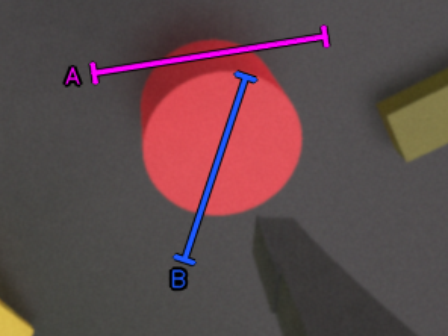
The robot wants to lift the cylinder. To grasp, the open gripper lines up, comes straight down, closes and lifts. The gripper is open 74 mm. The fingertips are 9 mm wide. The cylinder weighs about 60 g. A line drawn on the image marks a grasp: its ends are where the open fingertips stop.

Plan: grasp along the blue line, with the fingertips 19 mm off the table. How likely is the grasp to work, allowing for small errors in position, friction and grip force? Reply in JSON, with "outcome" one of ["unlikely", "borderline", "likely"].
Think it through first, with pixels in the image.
Open fingertips: (184, 259) and (245, 76)
Way in: a finger hits the cylinder at (241, 87).
Answer: {"outcome": "unlikely"}
